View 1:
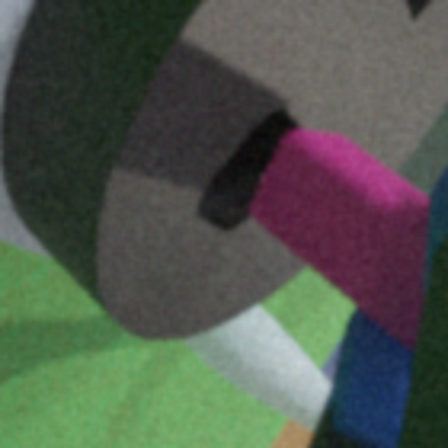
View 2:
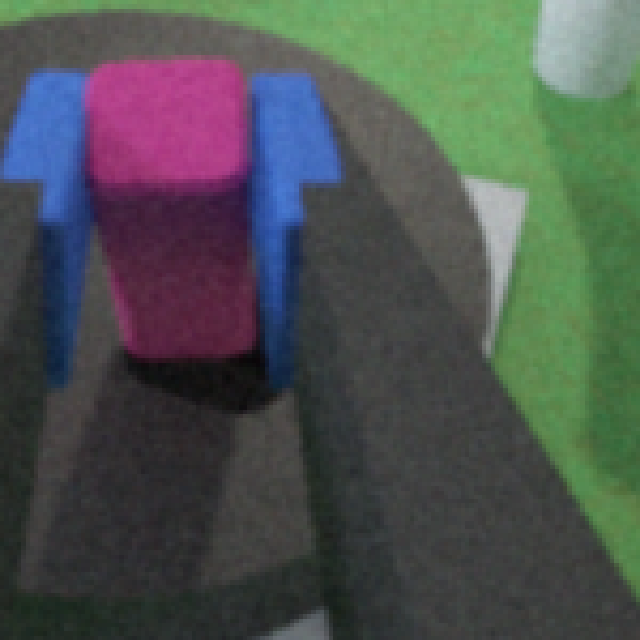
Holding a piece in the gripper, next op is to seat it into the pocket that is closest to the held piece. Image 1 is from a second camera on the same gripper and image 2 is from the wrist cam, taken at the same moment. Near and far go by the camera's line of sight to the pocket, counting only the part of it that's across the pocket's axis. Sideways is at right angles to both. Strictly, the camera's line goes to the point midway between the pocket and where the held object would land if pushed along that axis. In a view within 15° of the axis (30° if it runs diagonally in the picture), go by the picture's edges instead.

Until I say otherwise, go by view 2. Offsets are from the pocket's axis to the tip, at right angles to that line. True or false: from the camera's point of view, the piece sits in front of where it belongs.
False
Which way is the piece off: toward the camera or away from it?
Away from the camera, 1.2 mm.
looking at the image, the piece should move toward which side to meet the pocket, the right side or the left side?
the right side
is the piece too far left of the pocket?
yes
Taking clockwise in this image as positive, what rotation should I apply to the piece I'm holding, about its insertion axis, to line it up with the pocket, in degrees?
+22°
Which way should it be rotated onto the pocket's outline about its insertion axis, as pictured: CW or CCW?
CW
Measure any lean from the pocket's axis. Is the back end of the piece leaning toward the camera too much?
Yes
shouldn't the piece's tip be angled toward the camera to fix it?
yes
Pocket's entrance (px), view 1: (254,172)
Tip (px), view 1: (295,173)
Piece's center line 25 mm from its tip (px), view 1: (414,267)
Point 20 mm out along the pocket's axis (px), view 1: (351,251)
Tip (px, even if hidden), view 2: (189,301)
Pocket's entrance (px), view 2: (217,336)
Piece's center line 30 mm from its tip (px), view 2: (171,173)
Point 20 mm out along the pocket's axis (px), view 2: (223,234)
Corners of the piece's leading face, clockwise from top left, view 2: (134,255), (243,250), (247,350), (132,354)
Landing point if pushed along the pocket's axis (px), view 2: (188,327)
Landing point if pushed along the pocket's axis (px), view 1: (269,153)
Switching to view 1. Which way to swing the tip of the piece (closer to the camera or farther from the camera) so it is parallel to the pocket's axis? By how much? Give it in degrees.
Closer, 12°
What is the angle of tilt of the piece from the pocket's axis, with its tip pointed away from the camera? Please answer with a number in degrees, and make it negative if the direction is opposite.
12
